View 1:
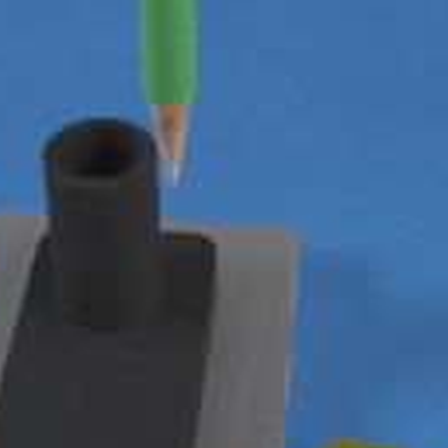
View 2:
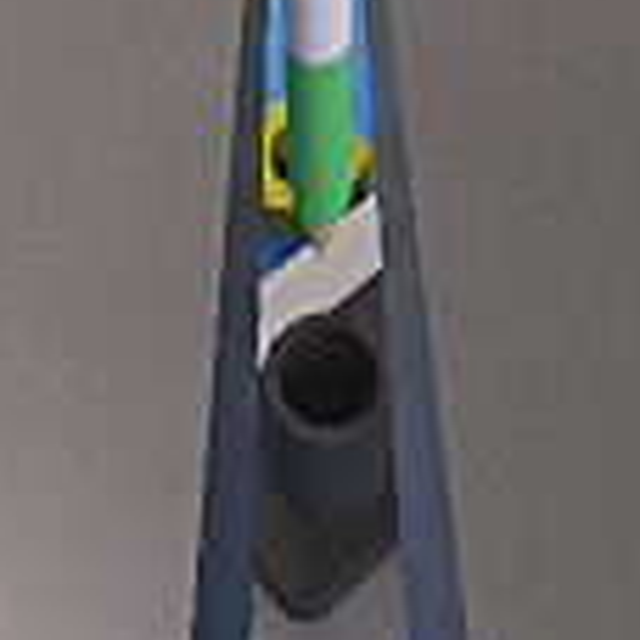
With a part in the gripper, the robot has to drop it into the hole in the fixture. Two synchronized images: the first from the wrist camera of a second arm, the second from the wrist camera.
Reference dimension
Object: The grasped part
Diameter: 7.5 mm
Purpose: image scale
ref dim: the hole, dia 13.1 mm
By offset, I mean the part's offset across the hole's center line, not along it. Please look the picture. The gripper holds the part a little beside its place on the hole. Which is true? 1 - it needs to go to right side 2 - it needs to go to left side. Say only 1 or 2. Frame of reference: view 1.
2
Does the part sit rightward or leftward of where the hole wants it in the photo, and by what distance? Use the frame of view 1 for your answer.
Rightward, 10.5 mm
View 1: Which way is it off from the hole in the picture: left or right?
Right
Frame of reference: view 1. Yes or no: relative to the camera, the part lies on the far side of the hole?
No
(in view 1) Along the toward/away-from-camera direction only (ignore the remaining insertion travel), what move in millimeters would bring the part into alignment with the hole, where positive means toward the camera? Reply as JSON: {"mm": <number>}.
{"mm": -10.8}
